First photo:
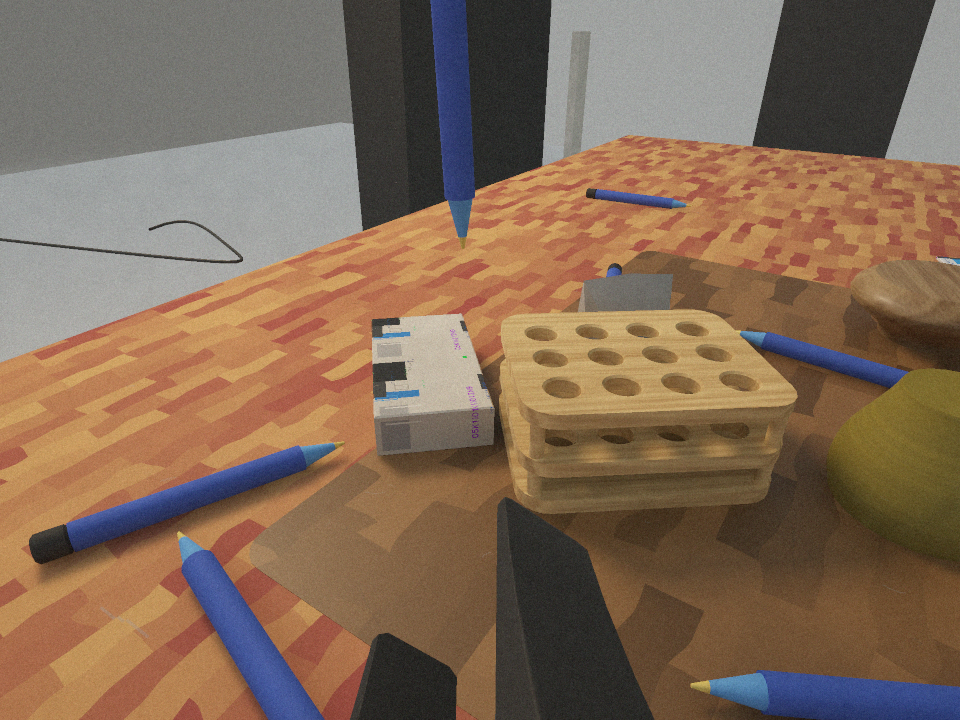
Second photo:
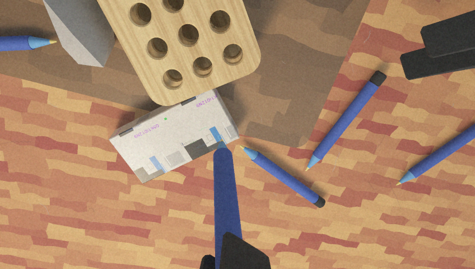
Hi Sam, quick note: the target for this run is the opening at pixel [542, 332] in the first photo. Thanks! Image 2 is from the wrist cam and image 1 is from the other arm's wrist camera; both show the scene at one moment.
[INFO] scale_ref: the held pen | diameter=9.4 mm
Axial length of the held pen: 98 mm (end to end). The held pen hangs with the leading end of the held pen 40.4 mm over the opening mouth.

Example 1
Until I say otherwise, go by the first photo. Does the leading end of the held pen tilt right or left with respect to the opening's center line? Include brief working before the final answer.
Leading end at (463, 248)
50 mm back along its center line: (452, 77)
If it were straight, that would be at (462, 76)
The difference has a component of 9.5 px left
At about 3.55 px/mm, that's 9.5 / 3.55 = 2.7 mm
Its tail end leans asin(2.7 / 50) = 3° that way, so its leading end points right
So: right
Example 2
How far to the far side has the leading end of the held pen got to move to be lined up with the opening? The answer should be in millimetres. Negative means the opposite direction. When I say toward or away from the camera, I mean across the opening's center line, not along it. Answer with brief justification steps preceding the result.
The first photo: leading end at (463, 248), opening at (542, 332)
The second photo: leading end at (221, 139), opening at (172, 79)
Let g be the gap along the axis, d the offset away from the first photo's camera, and s the offset to the right in the first photo
s ≈ -28.5 mm
In the first photo it looks 25.5 mm out along the axis: 0.9 g + 0.44 d + 0.03 s = 25.5
In the second photo it looks 35.9 mm across the axis (right is positive): -0.74 d - 0.67 s = 35.9
Solving: g = 40.4 mm, d = -22.7 mm
So: 22.7
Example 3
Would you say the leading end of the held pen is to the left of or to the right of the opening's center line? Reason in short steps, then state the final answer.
Leading end at (463, 248), opening at (542, 332)
Gap along the axis ≈ 40.4 mm
Pushed straight in, it lands at (463, 358)
Its miss has a component of 77.3 px left
Scale that way ≈ 2.71 px/mm
Offset = 77.3 / 2.71 = 28.5 mm
So: left
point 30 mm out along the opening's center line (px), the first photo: (546, 258)
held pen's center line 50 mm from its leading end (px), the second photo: (226, 201)
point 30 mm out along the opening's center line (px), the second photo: (165, 94)
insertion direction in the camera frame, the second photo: [-0.07, -0.43, 0.90]
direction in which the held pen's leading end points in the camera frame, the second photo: [-0.08, -0.47, 0.88]
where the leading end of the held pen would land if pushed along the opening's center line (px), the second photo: (220, 112)
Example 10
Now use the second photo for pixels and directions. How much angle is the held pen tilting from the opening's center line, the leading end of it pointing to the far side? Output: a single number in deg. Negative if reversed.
-3
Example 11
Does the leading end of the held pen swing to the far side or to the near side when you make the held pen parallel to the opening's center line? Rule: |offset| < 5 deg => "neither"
neither
